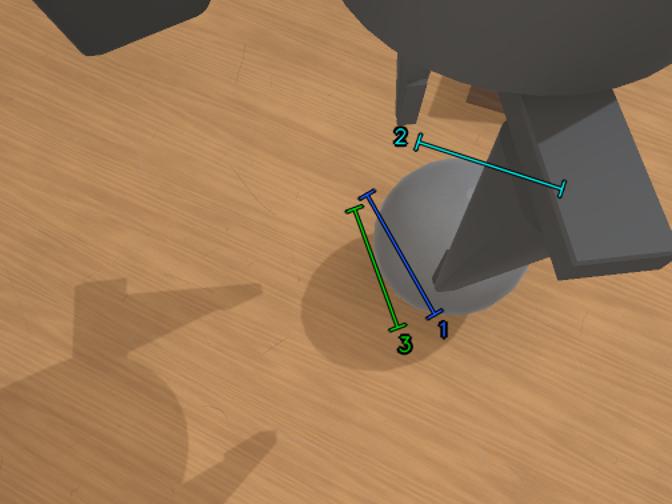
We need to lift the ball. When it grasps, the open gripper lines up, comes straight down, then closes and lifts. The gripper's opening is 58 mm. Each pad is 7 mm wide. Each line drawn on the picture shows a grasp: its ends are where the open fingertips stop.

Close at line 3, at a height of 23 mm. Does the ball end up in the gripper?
No
